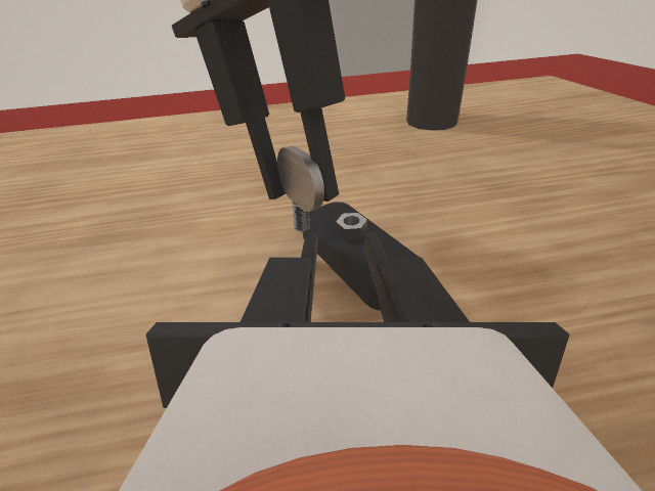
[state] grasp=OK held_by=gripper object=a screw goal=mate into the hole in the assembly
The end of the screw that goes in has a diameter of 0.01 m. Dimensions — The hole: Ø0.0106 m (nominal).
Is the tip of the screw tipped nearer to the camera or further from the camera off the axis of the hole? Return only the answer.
Nearer

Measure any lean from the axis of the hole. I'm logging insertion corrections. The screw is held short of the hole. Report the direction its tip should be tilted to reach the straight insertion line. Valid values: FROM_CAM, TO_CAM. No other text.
FROM_CAM

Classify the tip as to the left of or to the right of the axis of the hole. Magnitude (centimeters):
3.15 cm left

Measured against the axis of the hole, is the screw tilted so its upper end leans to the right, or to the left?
Right

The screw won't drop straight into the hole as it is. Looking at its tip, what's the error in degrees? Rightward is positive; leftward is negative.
-3°

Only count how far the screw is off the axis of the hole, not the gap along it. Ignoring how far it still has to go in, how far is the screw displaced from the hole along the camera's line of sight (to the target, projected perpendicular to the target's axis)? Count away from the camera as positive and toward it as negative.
-5.2 mm

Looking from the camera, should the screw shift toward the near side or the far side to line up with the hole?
Far side
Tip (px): (302, 228)
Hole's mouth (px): (351, 220)
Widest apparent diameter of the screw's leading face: 15 px
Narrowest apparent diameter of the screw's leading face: 8 px
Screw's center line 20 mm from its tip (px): (300, 199)
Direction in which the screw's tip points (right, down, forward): [0.00, 0.81, 0.58]
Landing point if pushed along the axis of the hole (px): (302, 228)
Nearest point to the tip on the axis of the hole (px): (351, 219)
